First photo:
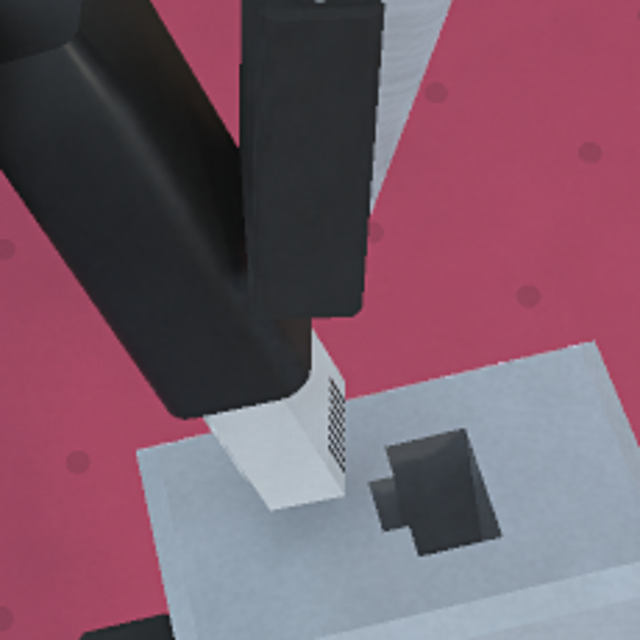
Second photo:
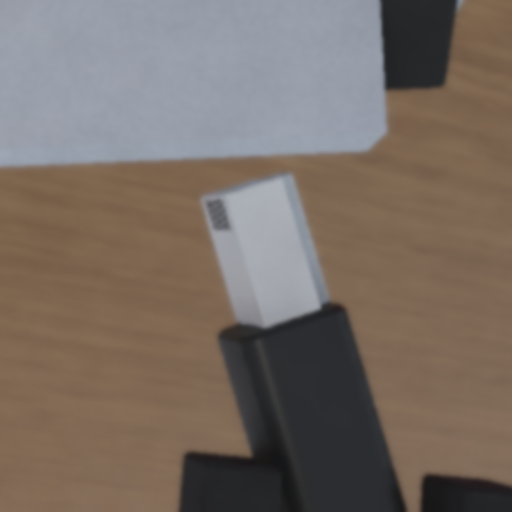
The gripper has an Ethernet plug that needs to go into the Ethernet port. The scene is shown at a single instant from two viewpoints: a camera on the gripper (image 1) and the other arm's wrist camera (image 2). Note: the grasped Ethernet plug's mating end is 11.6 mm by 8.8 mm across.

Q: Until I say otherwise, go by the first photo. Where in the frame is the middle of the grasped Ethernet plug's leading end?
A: (309, 446)
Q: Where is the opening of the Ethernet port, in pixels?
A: (442, 491)
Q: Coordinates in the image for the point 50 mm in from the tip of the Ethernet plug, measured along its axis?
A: (58, 56)
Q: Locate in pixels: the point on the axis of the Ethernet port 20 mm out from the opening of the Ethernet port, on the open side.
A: (416, 327)
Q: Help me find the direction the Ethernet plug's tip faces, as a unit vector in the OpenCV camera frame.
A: [0.42, 0.68, 0.60]
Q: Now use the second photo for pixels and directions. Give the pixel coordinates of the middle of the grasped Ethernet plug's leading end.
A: (239, 186)
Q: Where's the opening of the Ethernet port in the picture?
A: (148, 156)
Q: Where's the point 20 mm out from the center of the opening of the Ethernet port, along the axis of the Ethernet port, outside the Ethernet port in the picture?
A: (156, 341)
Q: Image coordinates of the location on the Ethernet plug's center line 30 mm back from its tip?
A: (318, 450)
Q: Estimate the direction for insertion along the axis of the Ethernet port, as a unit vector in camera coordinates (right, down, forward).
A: [-0.04, -1.00, 0.08]
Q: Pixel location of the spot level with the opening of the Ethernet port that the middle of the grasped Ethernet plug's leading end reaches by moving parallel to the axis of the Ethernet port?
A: (238, 150)
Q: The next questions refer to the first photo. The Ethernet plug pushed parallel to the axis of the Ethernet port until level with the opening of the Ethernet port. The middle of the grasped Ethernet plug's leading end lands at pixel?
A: (315, 477)
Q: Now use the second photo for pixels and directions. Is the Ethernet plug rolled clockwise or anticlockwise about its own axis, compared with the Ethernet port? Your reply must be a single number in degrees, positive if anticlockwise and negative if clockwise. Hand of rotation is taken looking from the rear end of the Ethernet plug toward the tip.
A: -14
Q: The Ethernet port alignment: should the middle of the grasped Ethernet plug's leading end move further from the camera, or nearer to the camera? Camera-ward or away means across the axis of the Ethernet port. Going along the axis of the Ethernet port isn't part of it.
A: nearer
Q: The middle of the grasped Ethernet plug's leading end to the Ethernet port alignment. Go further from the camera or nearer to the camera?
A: nearer
